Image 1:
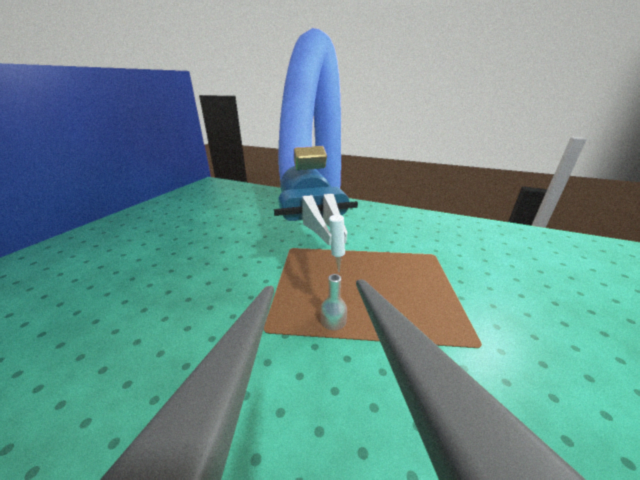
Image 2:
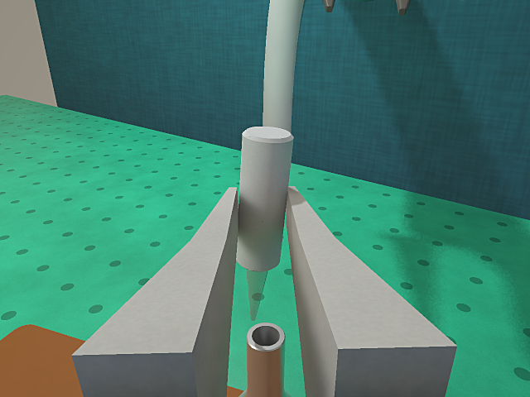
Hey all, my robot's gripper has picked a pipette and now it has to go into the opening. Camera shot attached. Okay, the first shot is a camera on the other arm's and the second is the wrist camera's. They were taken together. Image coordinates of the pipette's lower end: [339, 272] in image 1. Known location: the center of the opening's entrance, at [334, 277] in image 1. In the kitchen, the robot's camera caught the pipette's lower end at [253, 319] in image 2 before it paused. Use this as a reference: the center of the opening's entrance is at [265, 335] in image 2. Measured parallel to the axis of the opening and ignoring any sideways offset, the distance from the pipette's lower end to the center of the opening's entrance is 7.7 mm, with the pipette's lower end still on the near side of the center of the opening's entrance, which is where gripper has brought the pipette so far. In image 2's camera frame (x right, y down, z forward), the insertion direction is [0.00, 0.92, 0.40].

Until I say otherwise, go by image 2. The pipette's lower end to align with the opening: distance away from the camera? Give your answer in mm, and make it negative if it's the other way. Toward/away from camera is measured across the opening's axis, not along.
-1

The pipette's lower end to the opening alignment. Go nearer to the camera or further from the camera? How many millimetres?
Nearer, 1 mm

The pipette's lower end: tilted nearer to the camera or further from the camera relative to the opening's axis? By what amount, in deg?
Further, 1°

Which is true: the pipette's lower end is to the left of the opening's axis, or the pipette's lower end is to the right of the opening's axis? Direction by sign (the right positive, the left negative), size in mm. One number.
-5

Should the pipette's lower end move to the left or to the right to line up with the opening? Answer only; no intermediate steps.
Right
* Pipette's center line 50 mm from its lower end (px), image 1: [337, 235]
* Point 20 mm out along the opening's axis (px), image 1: [335, 264]
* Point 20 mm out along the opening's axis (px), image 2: [266, 293]
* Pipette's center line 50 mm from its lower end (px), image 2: [262, 200]
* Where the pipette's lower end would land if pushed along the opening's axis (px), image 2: [253, 334]
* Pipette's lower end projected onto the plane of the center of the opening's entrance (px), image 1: [338, 277]

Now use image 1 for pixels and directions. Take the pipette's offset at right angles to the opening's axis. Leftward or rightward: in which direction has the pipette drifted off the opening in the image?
Rightward
